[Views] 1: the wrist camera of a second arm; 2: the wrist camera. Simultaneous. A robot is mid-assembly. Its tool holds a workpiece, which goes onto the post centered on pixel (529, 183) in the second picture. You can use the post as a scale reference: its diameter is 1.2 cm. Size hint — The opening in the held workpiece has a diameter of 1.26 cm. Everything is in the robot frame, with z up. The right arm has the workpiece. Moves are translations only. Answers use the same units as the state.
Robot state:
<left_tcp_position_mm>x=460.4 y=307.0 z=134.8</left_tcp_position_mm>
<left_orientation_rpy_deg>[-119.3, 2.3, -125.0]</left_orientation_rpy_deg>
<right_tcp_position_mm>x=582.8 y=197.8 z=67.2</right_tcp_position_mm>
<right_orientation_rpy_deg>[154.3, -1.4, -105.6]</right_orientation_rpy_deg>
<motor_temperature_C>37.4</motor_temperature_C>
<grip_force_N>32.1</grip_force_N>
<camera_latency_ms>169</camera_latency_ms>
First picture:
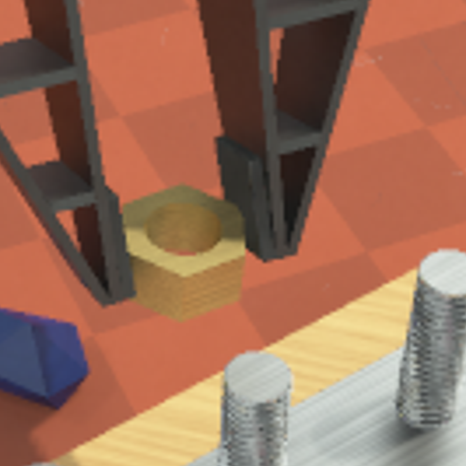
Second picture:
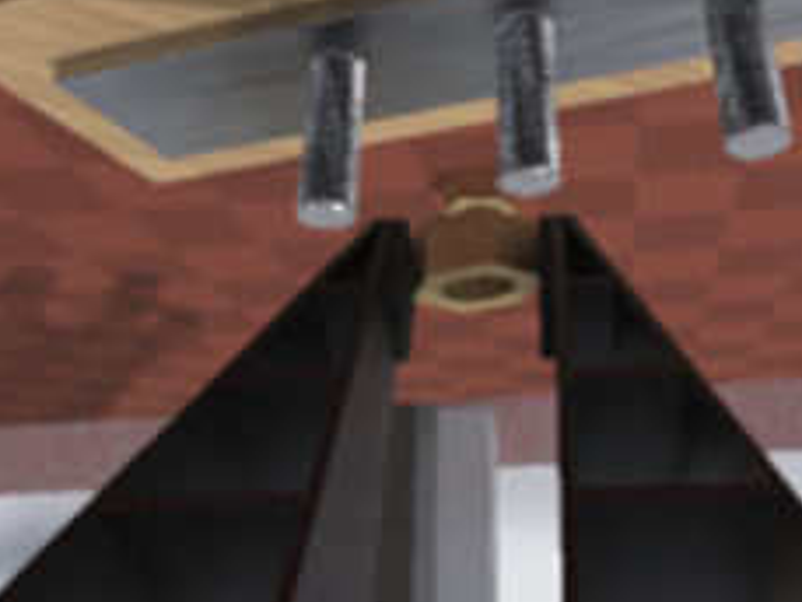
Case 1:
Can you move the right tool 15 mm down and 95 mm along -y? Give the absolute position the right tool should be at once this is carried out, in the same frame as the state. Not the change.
x=582.8 y=102.8 z=52.2
